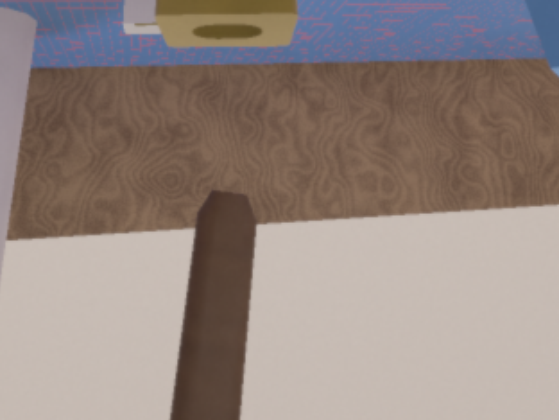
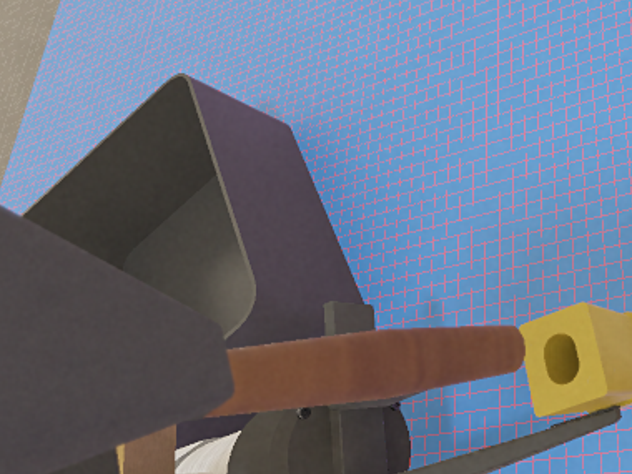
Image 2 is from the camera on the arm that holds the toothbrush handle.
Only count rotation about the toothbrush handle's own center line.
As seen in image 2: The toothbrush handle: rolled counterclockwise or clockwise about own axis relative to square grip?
Clockwise
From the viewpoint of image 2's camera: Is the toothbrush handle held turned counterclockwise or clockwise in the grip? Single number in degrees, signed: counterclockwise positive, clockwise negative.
-22
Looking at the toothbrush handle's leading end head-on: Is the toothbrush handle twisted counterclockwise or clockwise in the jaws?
Counterclockwise
